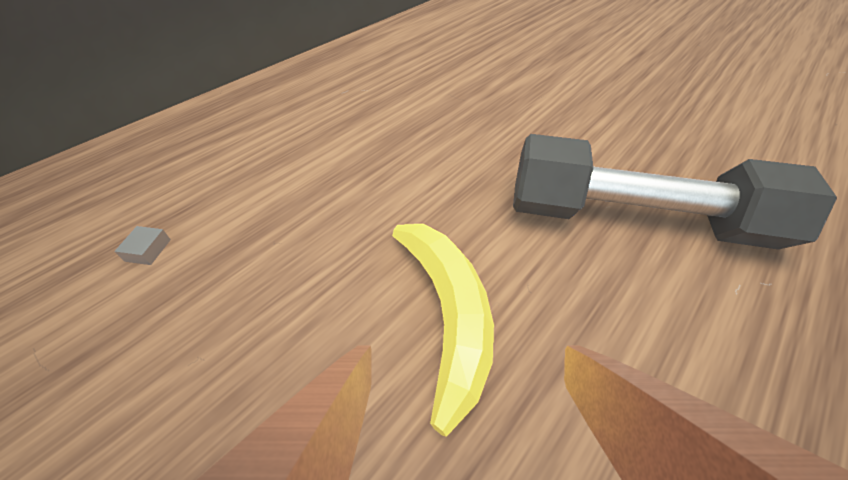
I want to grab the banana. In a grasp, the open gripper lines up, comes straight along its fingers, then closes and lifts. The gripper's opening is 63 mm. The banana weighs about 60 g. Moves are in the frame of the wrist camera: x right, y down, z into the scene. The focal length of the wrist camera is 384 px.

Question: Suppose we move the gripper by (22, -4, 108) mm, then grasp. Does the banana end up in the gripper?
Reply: Yes.

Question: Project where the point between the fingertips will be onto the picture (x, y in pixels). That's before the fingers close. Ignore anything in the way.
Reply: (483, 299)

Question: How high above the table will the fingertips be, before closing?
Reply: 15 mm
